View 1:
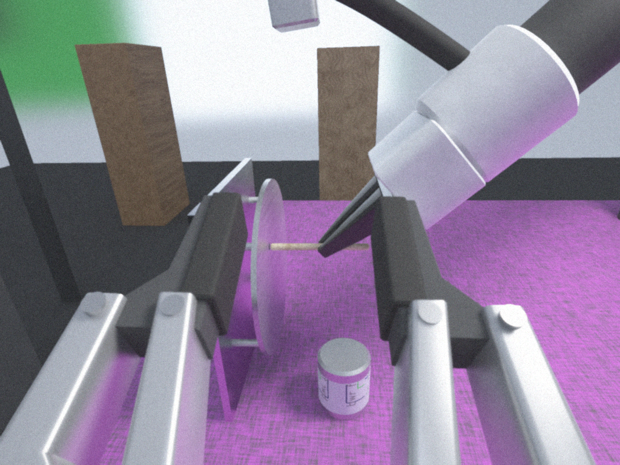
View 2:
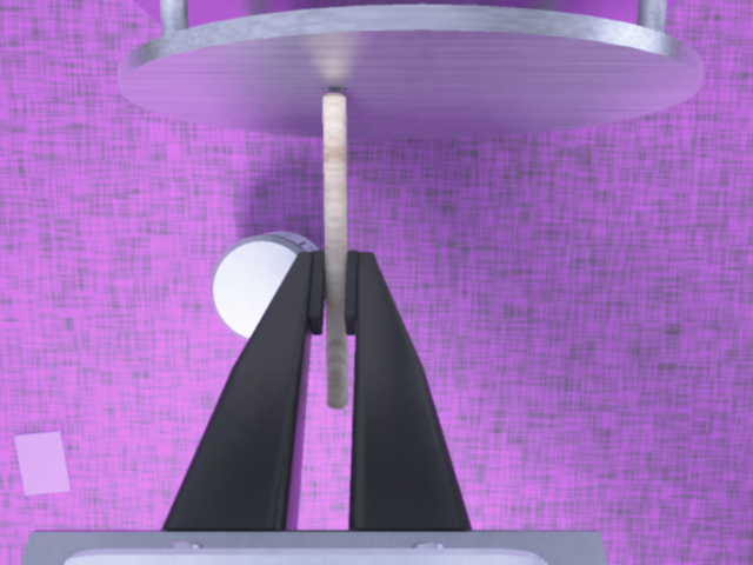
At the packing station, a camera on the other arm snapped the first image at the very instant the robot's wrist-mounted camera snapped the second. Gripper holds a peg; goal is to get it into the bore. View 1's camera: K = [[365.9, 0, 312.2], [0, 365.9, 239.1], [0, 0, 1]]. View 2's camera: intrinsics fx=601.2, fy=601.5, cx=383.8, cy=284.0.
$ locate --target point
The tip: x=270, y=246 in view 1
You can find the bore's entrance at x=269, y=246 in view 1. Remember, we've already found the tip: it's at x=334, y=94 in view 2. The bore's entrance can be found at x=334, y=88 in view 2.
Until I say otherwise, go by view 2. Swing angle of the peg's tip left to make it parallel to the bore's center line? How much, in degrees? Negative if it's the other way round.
0
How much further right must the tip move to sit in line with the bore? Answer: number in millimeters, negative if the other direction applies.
0
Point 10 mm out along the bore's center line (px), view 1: x=283, y=246
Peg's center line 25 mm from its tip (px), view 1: x=305, y=246
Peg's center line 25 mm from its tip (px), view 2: x=335, y=210
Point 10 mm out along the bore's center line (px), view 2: x=334, y=136
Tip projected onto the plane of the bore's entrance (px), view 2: x=334, y=88
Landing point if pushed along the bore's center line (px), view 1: x=269, y=246
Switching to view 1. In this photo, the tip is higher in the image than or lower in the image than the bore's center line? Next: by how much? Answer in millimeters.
0 mm
